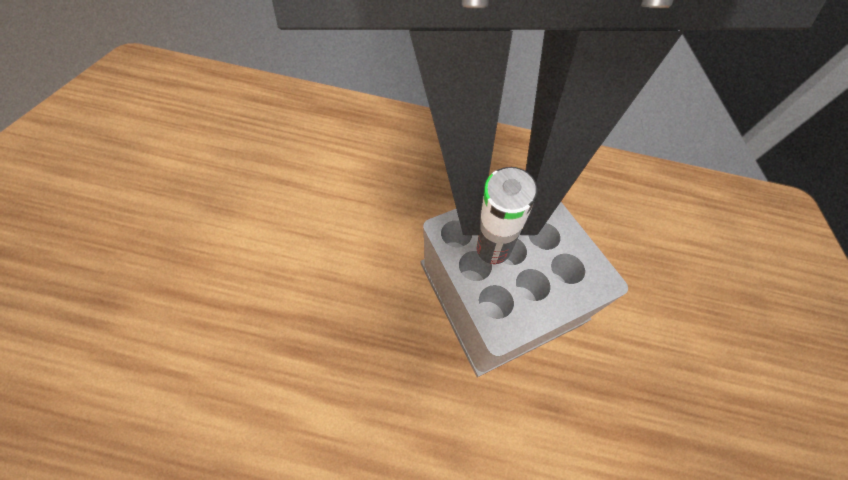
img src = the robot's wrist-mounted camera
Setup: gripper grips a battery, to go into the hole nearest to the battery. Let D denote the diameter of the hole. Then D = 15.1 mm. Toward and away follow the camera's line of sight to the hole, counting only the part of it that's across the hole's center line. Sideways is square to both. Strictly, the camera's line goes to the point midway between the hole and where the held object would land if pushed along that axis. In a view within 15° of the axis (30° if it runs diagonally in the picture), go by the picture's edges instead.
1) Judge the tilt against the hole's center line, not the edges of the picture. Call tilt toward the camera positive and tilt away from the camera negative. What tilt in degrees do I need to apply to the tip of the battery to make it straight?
+9.8°
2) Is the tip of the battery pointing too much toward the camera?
No
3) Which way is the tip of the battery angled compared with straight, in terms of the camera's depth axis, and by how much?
Away from the camera, 9.8°
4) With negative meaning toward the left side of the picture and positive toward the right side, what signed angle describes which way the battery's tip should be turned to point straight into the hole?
-1.5°
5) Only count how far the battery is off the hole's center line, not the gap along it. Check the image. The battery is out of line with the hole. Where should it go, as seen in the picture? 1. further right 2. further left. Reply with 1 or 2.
2
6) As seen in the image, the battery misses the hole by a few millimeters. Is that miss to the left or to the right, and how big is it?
To the right, 5.1 mm
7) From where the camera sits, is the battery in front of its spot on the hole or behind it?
behind
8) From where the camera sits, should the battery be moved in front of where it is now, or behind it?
in front
